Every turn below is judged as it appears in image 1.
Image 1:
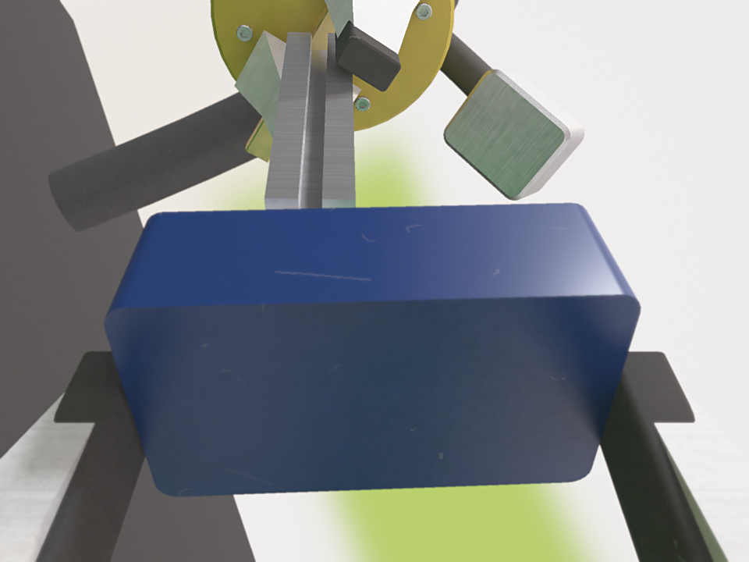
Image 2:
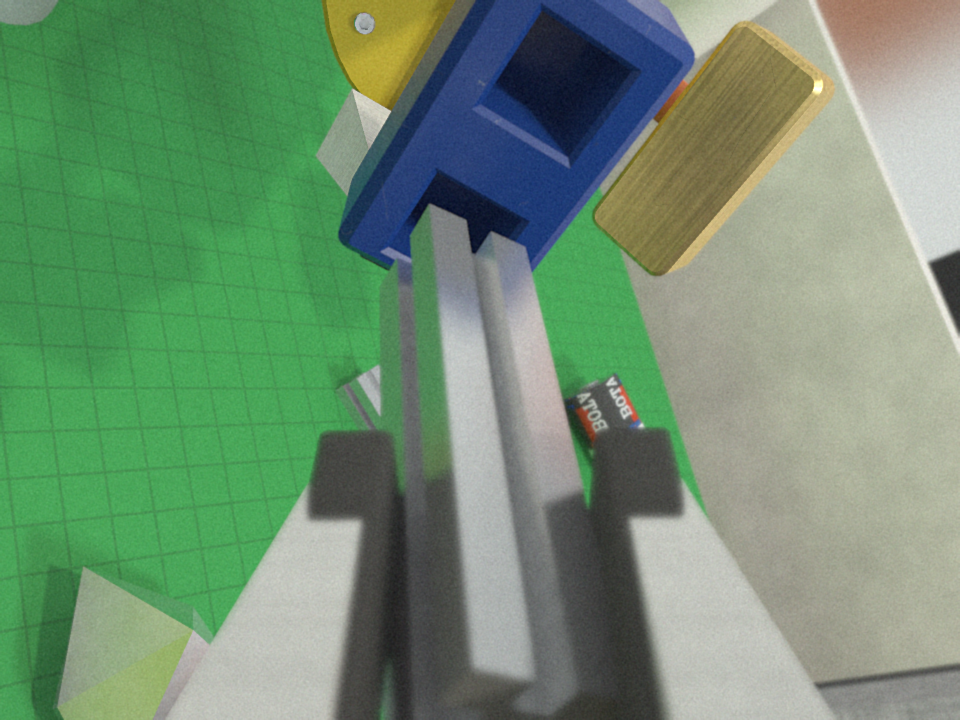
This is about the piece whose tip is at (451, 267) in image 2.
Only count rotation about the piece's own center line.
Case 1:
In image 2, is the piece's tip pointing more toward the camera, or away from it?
Away
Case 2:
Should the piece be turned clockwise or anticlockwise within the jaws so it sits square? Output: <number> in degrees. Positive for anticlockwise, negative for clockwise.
-31.3
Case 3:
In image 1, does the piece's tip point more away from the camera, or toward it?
Toward
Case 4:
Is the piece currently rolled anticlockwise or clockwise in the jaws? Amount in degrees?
Anticlockwise, 31.3°
